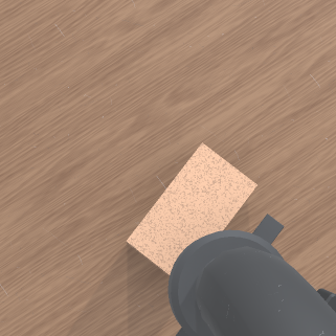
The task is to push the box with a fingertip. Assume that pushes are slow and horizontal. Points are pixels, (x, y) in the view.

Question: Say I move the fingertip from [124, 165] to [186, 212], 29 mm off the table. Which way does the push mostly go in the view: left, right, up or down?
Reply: right

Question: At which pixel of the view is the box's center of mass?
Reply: [189, 215]

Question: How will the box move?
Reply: It slides along with almost no turn.
